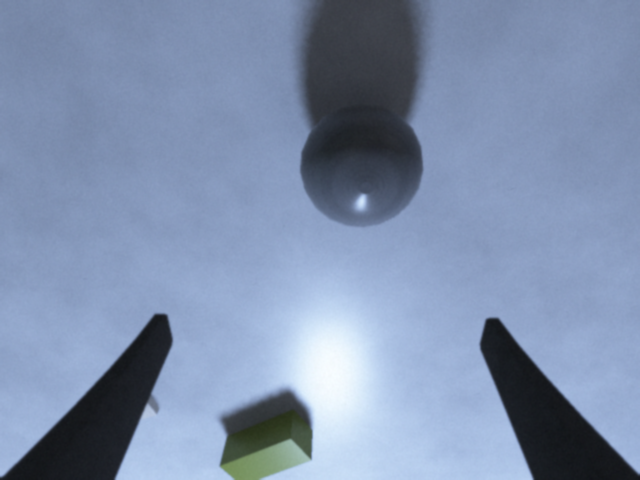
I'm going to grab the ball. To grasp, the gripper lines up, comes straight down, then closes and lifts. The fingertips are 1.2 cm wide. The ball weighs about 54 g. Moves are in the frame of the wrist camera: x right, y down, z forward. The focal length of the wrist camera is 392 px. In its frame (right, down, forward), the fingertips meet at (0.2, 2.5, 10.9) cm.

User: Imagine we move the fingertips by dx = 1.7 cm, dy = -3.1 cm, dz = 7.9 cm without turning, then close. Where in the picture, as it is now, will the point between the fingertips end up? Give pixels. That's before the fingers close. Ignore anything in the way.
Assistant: (359, 227)

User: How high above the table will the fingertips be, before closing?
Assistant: 3.4 cm

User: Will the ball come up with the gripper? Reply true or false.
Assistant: false

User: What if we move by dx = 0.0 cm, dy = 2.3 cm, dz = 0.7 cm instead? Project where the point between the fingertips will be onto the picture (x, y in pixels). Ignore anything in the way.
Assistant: (325, 402)

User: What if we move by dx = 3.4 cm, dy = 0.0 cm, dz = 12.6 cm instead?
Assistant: (379, 281)
